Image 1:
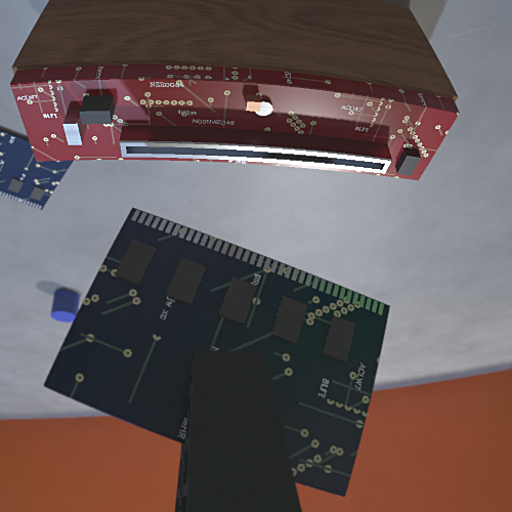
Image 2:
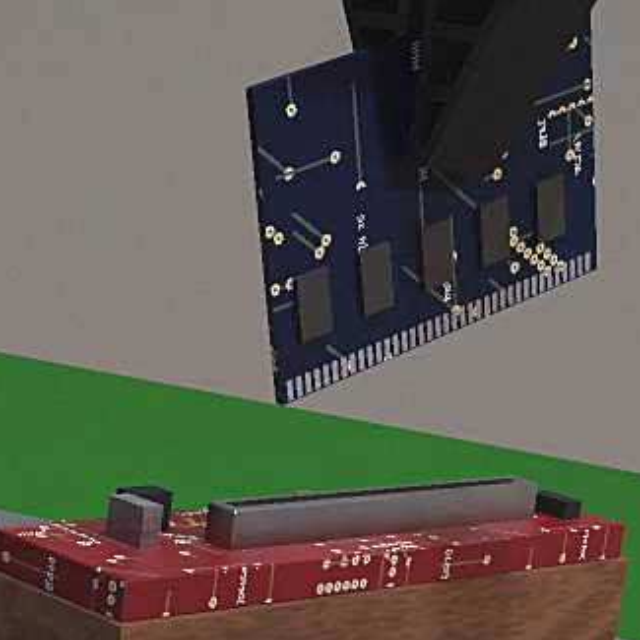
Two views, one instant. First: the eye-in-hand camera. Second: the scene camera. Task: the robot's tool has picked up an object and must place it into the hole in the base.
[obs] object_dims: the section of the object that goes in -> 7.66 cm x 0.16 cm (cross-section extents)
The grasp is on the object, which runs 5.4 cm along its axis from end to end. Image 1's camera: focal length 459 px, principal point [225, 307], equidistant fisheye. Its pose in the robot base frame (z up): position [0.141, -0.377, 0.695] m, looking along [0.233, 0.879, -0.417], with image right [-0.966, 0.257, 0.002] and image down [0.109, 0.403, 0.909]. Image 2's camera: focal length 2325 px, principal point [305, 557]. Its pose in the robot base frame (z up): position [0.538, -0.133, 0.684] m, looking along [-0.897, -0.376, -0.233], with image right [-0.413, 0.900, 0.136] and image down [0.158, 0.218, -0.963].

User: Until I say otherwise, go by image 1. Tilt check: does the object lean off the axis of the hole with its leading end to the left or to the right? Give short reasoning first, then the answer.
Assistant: Leading end at [263, 256]
20 mm back along its center line: [240, 320]
If it were straight, that would be at [266, 324]
The difference has a component of 25.7 px to the left
At about 3.98 px/mm, that's 25.7 / 3.98 = 6.5 mm
Its tail end leans asin(6.5 / 20) = 19° that way, so its leading end points to the right
Answer: right

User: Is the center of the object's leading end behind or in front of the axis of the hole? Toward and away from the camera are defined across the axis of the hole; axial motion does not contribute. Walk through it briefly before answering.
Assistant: Image 1: leading end at [263, 256], hole at [259, 154]
Image 2: leading end at [444, 333], hole at [384, 491]
Let g be the gap along the axis, d the offset away from image 1's camera, and s the offset to the right in image 1
s ≈ -0.7 mm
In image 1 it looks 27.3 mm out along the axis: 0.72 g + 0.69 d = 27.3
In image 2 it looks 28.8 mm out along the axis: 0.98 g - 0.1 d + 0.17 s = 28.8
Solving: g = 30.3 mm, d = 7.9 mm
Answer: behind

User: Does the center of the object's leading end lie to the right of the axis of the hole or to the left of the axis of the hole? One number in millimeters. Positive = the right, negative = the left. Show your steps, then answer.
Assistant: Leading end at [263, 256], hole at [259, 154]
Gap along the axis ≈ 30.3 mm
Pushed straight in, it lands at [258, 172]
Its miss has a component of 2.4 px to the left
Scale that way ≈ 3.34 px/mm
Offset = 2.4 / 3.34 = 0.7 mm
Answer: -0.7

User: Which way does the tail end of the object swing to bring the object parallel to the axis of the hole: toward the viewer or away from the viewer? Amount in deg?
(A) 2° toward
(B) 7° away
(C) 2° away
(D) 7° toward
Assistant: C

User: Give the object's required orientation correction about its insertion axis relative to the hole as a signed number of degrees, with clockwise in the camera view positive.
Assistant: -4°
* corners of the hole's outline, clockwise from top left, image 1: [126, 146], [384, 163], [381, 169], [127, 153]
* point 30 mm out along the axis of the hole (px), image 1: [264, 239]
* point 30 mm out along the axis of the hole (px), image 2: [408, 326]
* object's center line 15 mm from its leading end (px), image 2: [440, 252]
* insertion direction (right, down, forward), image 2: [-0.14, 0.96, 0.23]
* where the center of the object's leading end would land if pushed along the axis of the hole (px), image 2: [419, 501]
